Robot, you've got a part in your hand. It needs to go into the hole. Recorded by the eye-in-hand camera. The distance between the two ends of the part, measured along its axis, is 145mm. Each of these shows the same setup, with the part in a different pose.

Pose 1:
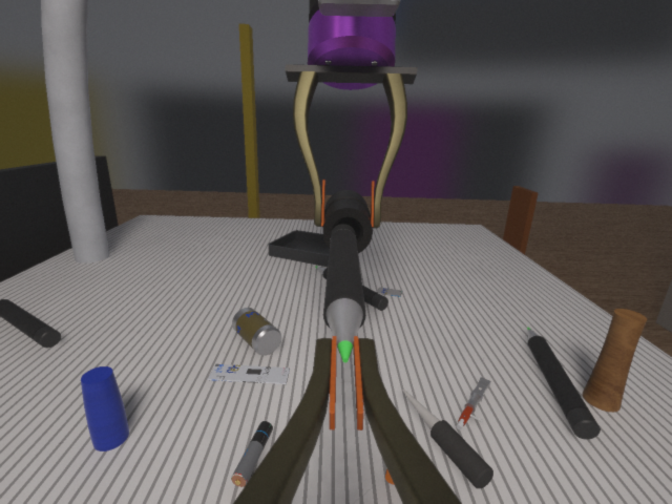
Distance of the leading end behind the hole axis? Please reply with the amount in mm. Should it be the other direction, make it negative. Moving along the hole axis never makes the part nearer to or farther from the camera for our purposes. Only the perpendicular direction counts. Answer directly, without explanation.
2.2
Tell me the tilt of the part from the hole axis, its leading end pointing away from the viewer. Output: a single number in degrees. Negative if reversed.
0.0
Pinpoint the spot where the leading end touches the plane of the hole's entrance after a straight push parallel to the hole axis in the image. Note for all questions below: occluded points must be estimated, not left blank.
(343, 235)

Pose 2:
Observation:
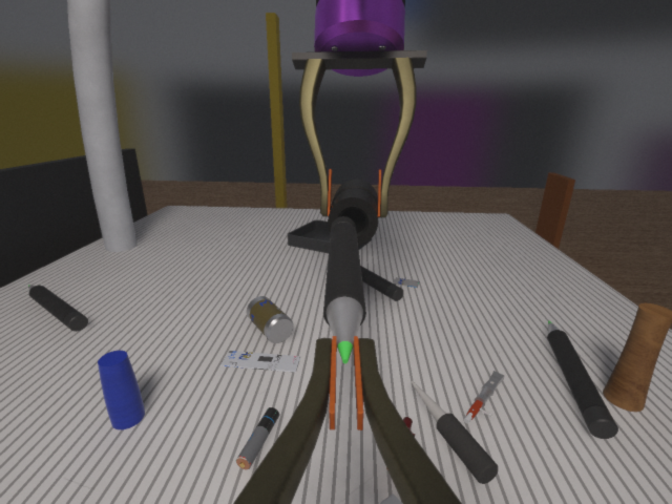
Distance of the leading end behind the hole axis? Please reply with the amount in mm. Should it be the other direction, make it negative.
5.3
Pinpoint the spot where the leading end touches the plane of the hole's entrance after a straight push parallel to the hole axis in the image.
(343, 227)

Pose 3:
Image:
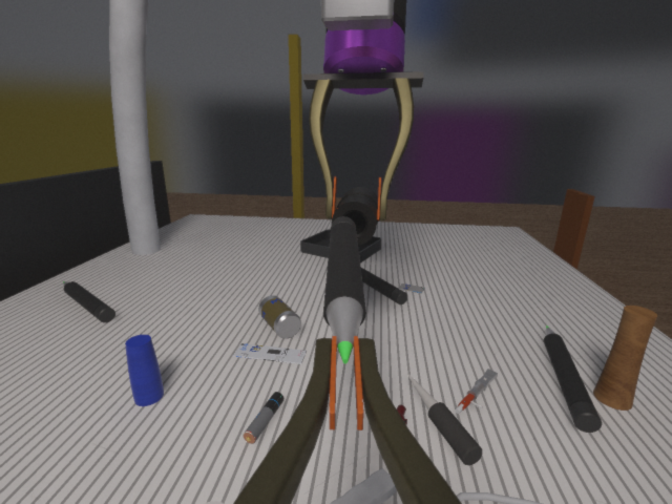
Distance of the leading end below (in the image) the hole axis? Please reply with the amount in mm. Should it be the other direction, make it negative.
-3.7
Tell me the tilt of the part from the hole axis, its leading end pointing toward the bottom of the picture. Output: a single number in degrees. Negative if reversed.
-2.9
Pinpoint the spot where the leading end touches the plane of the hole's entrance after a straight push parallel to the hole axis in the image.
(347, 219)

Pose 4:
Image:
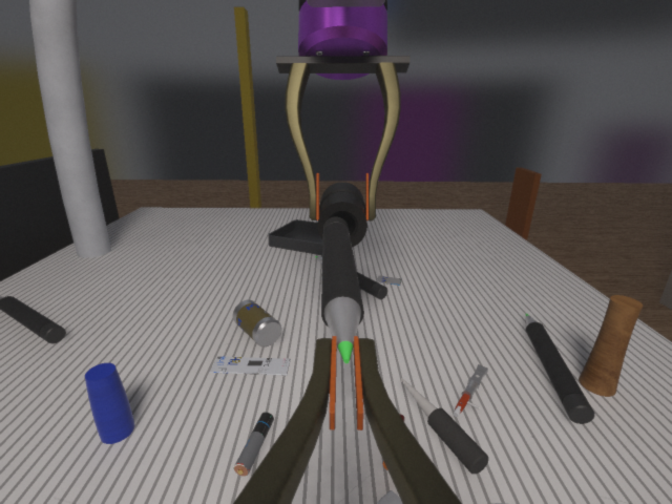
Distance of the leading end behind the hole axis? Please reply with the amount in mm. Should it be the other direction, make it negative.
1.1
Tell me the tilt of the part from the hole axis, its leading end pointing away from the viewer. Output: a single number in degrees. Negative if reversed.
0.1
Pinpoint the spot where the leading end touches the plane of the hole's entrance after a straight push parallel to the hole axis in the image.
(335, 227)

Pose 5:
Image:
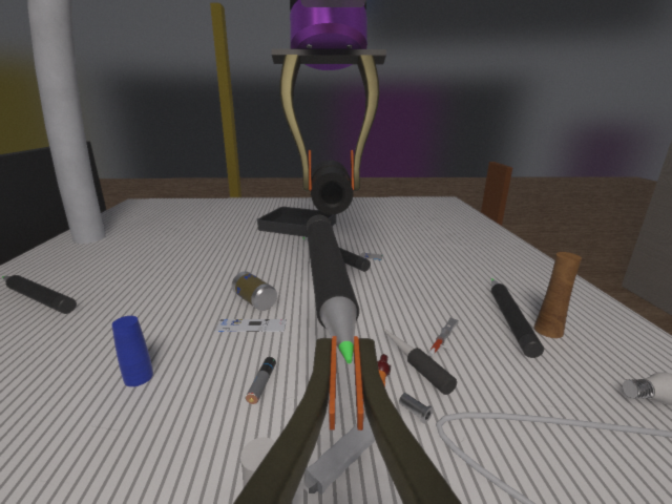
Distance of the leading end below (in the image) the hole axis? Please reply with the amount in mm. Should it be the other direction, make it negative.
10.5
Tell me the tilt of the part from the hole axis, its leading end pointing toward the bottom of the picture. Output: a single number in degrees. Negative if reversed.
-0.3
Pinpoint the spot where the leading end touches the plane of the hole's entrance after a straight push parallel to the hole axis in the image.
(318, 206)

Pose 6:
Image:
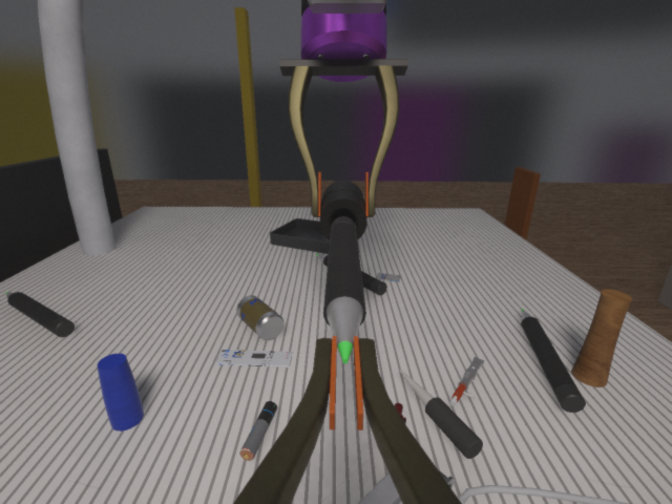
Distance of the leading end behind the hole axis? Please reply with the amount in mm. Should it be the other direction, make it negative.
0.0
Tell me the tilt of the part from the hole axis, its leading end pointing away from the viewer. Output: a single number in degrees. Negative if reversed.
0.0
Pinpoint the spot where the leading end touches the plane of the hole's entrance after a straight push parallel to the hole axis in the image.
(343, 222)

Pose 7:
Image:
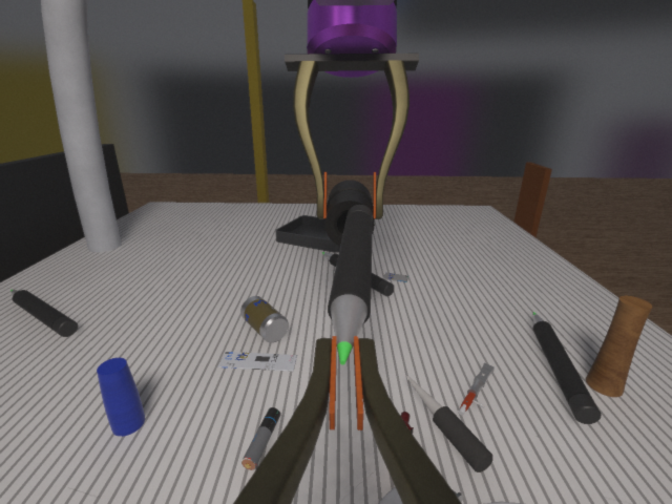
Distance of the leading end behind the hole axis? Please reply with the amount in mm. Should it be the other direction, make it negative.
-7.3
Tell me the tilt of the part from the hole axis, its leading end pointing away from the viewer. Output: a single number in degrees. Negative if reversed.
-2.6
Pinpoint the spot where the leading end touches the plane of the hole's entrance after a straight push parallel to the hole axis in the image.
(359, 214)

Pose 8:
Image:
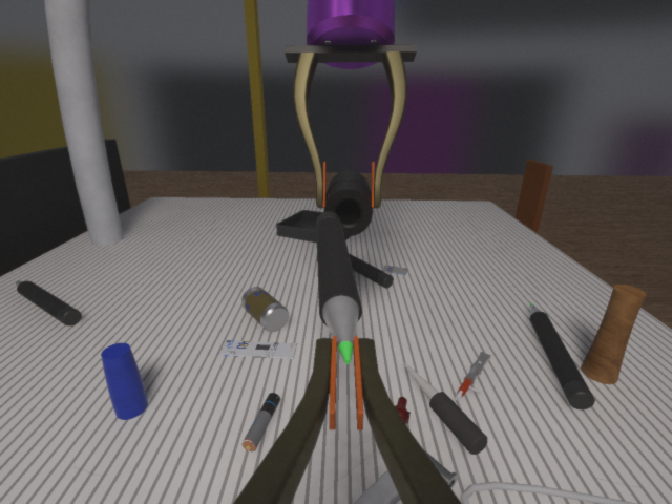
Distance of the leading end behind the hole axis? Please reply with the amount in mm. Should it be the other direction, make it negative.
4.9
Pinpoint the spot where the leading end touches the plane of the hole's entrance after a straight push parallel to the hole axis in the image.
(329, 217)
